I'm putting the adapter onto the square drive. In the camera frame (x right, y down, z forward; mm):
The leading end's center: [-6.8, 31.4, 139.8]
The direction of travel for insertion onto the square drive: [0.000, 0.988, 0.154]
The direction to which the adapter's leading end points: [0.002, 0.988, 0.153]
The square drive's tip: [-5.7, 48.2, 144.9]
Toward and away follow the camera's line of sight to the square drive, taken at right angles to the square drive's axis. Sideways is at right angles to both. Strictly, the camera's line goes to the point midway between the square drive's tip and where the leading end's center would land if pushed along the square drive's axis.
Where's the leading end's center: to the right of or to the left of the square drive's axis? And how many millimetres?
left, 1.1 mm
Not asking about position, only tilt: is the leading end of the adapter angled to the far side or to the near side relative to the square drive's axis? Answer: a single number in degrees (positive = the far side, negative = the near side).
0
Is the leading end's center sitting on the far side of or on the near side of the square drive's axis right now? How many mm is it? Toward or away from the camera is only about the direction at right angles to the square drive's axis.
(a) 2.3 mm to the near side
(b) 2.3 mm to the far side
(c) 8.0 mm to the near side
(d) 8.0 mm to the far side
a
